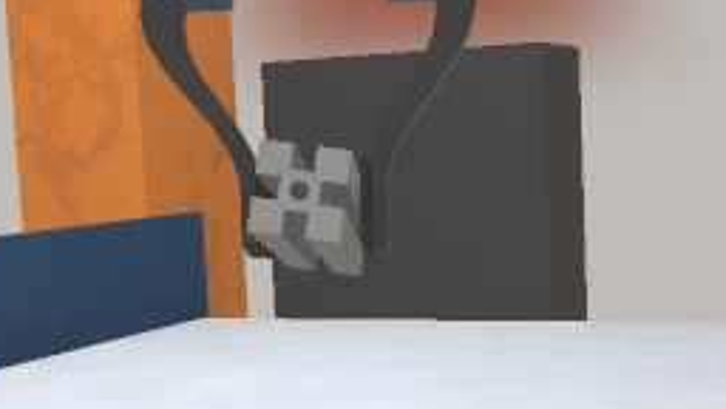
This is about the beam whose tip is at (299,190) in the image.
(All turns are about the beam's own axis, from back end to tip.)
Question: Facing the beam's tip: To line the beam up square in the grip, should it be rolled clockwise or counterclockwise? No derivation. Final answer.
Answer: Counterclockwise
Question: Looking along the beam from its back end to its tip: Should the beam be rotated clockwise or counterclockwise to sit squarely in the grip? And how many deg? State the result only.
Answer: 10 degrees clockwise
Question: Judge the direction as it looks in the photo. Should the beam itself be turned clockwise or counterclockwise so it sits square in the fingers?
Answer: Counterclockwise
